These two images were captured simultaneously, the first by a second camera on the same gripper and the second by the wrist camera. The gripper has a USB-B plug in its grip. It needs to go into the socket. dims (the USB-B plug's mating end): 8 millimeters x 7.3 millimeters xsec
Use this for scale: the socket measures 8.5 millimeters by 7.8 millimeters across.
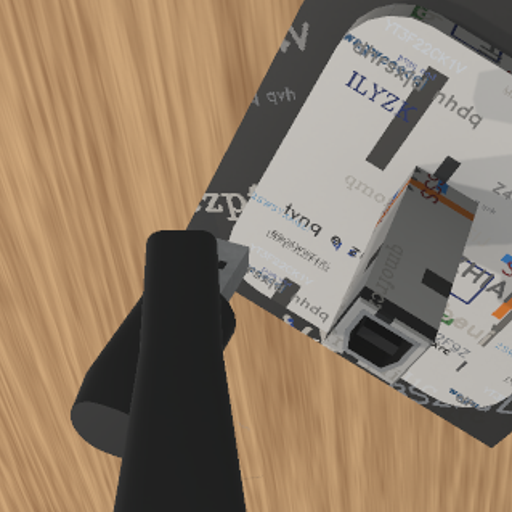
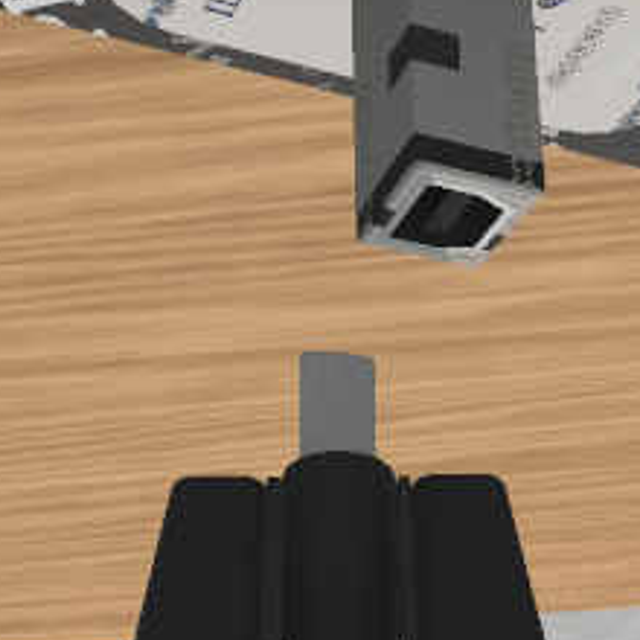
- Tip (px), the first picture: [224, 258]
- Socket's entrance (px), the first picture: [376, 344]
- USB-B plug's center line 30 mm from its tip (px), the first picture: [135, 395]
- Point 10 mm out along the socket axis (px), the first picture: [358, 389]
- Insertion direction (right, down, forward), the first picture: [0.38, -0.62, 0.69]
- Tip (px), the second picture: [337, 370]
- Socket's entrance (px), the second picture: [448, 219]
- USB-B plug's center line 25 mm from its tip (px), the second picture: [339, 604]
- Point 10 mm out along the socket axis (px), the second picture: [453, 320]
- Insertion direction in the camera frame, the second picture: [-0.01, -0.93, 0.38]
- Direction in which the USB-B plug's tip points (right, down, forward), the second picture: [-0.01, -0.93, 0.37]
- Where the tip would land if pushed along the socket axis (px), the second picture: [337, 359]
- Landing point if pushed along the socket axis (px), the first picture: [227, 253]

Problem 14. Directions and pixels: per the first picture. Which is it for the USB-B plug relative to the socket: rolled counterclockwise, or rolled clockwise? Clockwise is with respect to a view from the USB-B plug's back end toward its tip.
Counterclockwise

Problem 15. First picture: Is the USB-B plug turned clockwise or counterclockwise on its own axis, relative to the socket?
Counterclockwise

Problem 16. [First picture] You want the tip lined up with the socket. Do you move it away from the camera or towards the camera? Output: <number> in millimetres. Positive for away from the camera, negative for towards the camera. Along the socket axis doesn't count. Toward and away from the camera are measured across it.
3.0

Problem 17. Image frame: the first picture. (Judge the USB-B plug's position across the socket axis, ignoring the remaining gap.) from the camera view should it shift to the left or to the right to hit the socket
to the right

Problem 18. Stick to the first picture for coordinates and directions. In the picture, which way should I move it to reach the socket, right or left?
right

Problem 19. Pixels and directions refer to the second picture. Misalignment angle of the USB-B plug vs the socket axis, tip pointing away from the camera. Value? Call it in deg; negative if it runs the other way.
0
